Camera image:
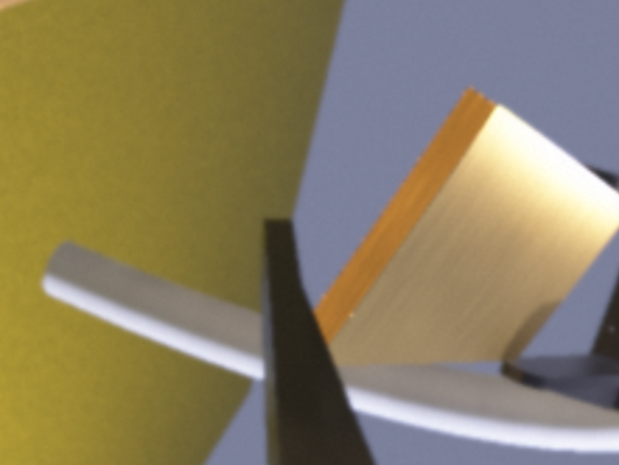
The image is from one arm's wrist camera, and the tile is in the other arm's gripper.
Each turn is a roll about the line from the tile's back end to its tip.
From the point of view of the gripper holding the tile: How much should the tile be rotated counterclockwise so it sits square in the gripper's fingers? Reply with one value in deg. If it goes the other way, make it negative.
-18
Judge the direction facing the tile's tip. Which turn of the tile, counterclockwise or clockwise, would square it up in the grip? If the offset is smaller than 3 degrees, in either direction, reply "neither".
counterclockwise
